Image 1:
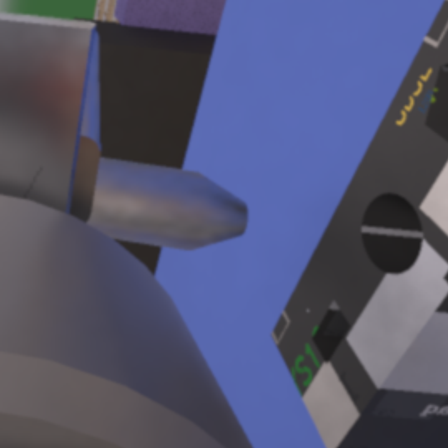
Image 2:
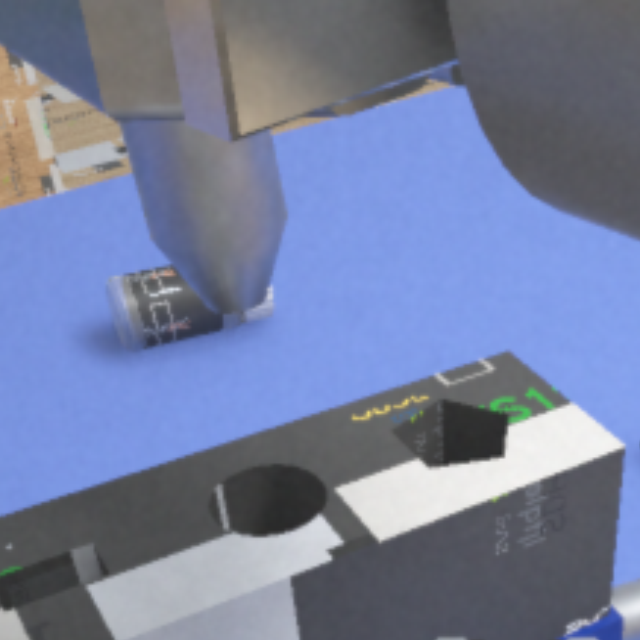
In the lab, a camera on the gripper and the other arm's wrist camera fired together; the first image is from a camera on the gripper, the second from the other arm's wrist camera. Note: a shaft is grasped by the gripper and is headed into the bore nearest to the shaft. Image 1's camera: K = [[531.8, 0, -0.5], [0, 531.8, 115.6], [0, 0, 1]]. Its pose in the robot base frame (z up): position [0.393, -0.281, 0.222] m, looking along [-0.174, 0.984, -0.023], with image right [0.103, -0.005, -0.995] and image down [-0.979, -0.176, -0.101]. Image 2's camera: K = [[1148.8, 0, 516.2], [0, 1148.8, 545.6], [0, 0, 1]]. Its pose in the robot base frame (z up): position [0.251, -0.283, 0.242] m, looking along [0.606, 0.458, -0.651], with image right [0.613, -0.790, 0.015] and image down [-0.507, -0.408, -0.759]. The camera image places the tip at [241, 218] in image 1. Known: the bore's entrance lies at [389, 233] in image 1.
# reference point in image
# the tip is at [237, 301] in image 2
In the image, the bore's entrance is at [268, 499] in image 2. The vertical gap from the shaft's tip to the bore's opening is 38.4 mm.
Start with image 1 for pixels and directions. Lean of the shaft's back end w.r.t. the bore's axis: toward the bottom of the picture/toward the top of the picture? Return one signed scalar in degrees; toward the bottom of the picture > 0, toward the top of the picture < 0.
-3
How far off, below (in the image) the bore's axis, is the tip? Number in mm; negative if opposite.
0.0
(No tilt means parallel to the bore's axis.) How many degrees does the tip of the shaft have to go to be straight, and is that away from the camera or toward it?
7°, away from the camera
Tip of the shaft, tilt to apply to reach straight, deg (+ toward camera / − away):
-7°
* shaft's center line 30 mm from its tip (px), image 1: [121, 199]
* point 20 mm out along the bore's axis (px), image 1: [312, 225]
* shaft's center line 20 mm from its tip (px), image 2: [206, 170]
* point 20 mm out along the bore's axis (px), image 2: [253, 402]
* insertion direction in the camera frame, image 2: [-0.02, 0.76, 0.65]
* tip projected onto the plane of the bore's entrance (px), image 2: [269, 499]
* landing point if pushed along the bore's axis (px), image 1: [390, 233]
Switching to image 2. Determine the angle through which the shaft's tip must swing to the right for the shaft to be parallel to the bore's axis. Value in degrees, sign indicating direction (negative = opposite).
-4
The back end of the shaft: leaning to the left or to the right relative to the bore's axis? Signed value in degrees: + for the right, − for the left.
-4
